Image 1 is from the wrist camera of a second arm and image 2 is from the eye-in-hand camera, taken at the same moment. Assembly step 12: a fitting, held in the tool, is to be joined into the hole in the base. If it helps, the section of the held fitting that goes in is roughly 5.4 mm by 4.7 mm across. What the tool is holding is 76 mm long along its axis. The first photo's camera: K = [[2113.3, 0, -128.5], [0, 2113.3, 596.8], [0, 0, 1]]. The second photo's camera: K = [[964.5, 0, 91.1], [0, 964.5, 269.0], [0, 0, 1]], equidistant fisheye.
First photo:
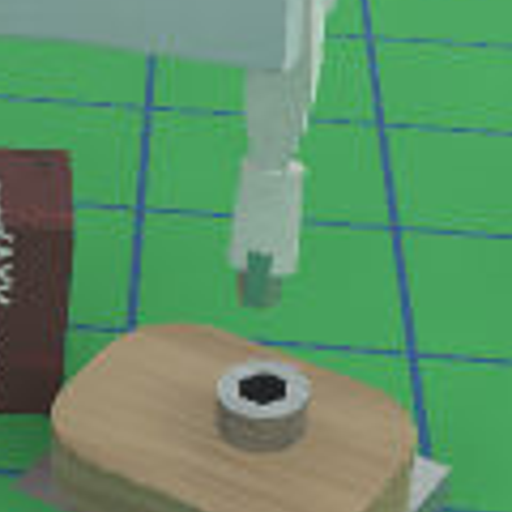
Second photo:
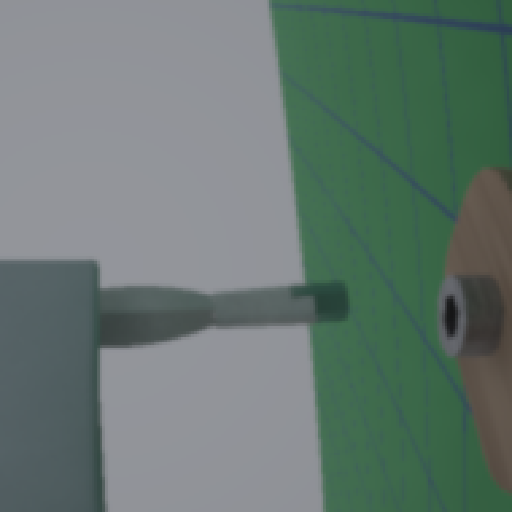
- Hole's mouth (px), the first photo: (263, 388)
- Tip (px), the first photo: (257, 298)
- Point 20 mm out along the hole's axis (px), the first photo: (268, 259)
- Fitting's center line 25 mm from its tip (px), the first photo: (279, 110)
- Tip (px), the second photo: (345, 301)
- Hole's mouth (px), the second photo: (450, 316)
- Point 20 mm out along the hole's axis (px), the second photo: (316, 318)
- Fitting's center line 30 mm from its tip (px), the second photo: (127, 316)
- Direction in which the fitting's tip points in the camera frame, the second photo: [0.99, -0.07, -0.09]
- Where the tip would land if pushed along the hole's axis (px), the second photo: (455, 299)
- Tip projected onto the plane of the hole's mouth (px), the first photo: (253, 402)
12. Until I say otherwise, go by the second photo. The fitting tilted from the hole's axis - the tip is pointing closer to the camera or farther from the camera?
Closer
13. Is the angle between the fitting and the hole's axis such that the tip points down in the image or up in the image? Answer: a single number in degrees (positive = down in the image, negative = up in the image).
-3
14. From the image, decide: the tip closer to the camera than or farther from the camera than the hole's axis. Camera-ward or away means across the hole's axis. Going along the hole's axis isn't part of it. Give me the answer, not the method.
Closer
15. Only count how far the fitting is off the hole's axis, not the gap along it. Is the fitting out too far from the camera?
No
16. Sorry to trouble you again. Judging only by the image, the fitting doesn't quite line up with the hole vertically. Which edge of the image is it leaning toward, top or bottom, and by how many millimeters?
Top, 2.3 mm
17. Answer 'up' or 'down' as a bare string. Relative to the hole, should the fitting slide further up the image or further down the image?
down
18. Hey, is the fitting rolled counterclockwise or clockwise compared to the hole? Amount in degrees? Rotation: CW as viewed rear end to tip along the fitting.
Counterclockwise, 19°
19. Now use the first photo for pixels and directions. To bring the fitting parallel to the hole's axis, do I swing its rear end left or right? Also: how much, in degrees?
Left, 3°
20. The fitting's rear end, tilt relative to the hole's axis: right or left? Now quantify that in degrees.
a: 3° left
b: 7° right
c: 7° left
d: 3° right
d
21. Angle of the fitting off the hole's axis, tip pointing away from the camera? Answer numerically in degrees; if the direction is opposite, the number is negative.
-5
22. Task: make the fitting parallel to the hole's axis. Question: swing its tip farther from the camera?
Yes
